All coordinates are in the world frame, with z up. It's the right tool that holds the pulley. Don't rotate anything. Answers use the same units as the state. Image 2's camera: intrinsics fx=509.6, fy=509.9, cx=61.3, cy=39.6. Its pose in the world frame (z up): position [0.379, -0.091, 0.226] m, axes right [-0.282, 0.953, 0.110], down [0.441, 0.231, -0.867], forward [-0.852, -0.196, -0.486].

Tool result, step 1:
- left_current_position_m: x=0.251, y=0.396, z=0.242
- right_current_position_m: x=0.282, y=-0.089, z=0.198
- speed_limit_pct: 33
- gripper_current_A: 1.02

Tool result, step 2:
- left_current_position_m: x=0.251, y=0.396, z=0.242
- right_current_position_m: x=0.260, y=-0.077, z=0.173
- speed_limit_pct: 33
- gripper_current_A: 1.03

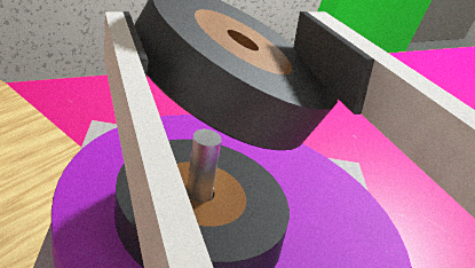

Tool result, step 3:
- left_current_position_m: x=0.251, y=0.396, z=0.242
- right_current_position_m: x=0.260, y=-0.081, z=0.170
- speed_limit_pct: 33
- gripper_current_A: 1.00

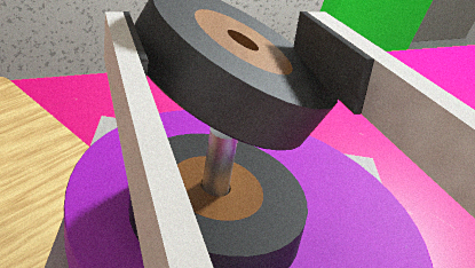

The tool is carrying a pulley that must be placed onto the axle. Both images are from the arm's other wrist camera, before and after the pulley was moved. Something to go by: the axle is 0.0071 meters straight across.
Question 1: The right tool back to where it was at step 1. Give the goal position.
x=0.282, y=-0.089, z=0.198

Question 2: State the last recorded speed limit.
33%

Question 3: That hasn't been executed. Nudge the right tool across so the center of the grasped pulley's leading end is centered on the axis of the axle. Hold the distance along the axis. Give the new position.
x=0.257, y=-0.077, z=0.171
